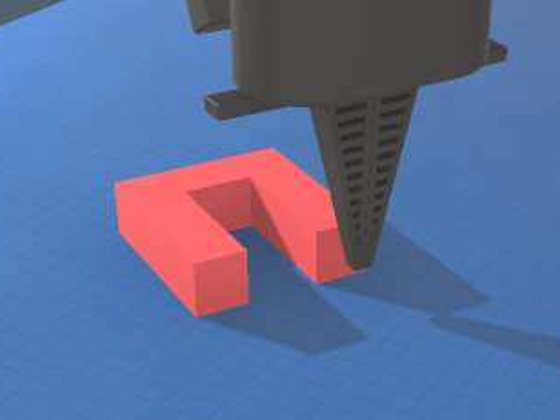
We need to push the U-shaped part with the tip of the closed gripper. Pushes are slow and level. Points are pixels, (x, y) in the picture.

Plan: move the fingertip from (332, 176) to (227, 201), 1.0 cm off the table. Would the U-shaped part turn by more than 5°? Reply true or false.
true

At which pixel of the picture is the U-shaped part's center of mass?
(232, 221)

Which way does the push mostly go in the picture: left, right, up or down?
left
